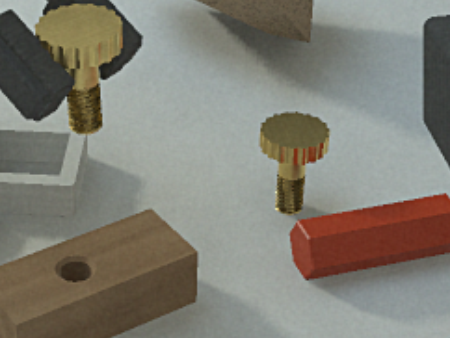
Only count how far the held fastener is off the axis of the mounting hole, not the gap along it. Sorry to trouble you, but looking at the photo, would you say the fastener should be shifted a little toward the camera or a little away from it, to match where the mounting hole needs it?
away

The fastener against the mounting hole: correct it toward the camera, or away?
away

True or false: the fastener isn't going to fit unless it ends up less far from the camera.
False

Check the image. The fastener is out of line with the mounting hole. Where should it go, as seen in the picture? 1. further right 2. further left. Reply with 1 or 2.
2

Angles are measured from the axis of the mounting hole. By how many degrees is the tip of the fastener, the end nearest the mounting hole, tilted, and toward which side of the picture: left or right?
2.3° to the right
